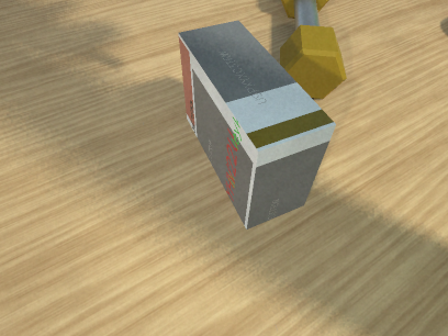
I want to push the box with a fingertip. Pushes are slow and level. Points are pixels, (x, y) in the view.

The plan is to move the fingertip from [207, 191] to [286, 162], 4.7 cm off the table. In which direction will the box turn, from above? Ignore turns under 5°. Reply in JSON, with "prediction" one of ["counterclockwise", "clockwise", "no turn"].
{"prediction": "counterclockwise"}
